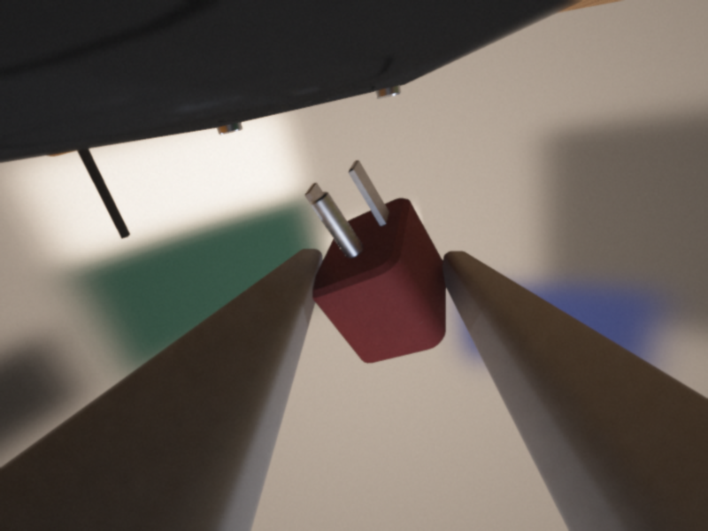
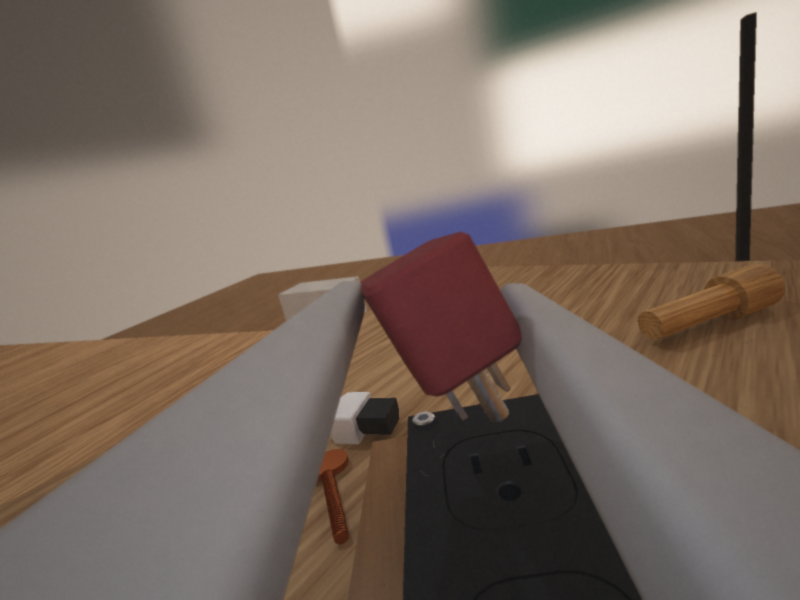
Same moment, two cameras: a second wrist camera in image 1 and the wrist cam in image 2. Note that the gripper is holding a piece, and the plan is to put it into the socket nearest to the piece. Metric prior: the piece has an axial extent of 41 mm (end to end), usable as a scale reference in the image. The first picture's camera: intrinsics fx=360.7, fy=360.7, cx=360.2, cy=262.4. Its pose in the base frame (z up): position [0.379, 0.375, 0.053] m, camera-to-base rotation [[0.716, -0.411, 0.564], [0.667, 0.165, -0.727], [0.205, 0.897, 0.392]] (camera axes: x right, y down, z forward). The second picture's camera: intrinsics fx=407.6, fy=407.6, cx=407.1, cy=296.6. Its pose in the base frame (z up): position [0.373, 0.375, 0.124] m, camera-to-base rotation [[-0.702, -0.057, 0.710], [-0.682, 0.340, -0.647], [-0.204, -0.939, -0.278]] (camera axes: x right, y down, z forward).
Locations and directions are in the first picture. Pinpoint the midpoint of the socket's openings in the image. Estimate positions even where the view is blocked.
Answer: (301,104)

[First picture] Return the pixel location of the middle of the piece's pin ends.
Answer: (325,185)

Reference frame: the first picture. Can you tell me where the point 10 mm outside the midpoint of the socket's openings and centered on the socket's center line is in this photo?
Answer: (314,154)

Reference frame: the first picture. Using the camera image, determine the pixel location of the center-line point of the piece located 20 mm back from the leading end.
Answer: (368,252)

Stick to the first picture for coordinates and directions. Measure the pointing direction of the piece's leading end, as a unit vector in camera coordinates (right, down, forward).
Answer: [-0.51, -0.75, -0.42]

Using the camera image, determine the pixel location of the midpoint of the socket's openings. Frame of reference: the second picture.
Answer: (504,473)

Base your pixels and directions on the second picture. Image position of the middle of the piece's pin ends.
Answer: (490,408)

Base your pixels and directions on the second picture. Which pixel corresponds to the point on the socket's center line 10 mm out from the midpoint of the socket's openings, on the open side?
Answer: (498,439)

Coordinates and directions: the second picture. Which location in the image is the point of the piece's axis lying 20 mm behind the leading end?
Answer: (450,339)

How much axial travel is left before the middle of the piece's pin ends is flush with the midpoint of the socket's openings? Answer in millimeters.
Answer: 17.3 mm

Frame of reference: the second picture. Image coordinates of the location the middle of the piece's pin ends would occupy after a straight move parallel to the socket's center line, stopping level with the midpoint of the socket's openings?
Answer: (501,467)

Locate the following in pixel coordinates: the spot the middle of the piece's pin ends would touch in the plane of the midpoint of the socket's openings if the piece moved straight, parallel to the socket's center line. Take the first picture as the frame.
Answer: (304,104)

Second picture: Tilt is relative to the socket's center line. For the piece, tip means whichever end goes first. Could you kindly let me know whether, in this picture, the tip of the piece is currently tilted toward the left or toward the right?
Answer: The tip is tilted toward the right.

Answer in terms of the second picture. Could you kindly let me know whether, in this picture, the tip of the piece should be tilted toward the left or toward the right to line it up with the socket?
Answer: The tip should be tilted toward the left.

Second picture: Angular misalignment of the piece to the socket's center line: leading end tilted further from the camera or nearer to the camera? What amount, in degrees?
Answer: 4 degrees nearer

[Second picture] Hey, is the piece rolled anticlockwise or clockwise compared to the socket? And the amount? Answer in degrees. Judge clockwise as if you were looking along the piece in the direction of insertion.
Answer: 14 degrees anticlockwise

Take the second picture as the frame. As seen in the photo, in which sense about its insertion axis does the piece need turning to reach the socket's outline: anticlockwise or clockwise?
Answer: clockwise

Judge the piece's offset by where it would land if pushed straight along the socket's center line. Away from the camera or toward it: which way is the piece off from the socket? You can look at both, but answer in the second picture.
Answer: away

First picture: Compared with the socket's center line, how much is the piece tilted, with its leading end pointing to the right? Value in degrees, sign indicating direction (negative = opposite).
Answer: -19

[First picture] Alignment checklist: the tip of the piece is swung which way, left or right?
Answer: left
